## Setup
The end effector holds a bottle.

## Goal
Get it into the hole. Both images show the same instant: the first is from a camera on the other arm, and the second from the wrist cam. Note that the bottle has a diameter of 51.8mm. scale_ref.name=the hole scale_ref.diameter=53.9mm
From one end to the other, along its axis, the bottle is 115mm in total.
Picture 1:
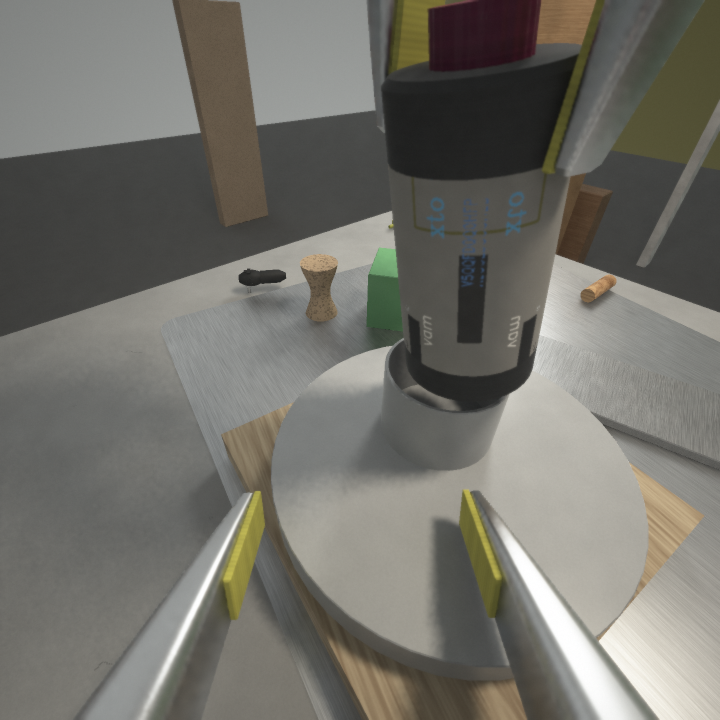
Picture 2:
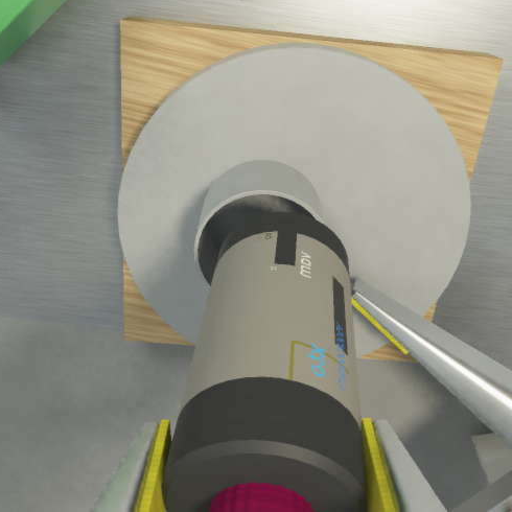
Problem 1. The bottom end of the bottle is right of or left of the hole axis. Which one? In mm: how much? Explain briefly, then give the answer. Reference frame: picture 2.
Leading end at [283, 264], hole at [262, 254]
Gap along the axis ≈ 9.4 mm
Pushed straight in, it lands at [282, 253]
Its miss has a component of 19.9 px right
Scale that way ≈ 2.41 px/mm
Offset = 19.9 / 2.41 = 8.3 mm
So: 8.3 mm right
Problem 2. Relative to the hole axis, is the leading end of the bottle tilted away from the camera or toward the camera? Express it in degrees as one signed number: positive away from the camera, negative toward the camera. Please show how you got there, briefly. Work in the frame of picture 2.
If it were straight, the bottle would be seen about 29° from end-on
It's seen about 37° from end-on
Its back end leans 37 - 29 = 8° away from the camera, so its leading end points toward the camera
So: -8
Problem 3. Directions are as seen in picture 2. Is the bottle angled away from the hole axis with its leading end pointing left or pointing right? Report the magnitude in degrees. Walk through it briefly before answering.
Leading end at [283, 264]
50 mm back along its center line: [275, 356]
If it were straight, that would be at [289, 340]
The difference has a component of 14.0 px left
At about 3.1 px/mm, that's 14.0 / 3.1 = 4.5 mm
Its back end leans asin(4.5 / 50) = 5° that way, so its leading end points right
So: 5° right
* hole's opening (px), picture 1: [447, 366]
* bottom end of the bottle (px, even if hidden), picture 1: [467, 359]
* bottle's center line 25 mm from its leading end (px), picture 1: [469, 311]
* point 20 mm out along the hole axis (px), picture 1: [455, 330]
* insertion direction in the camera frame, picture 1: [-0.02, 0.77, 0.64]
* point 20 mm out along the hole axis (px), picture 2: [262, 279]
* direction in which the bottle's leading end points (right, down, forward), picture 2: [0.08, -0.55, 0.83]
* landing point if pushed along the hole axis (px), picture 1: [463, 375]
